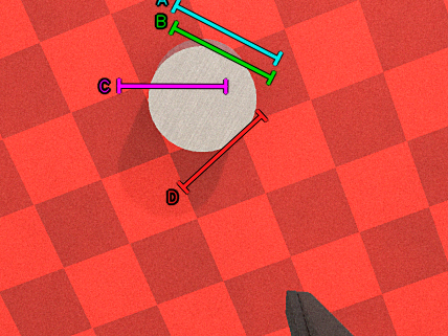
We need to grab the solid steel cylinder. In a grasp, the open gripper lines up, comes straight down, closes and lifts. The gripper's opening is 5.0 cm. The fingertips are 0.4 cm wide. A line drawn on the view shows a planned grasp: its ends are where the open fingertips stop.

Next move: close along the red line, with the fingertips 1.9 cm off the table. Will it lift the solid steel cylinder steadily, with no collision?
No.
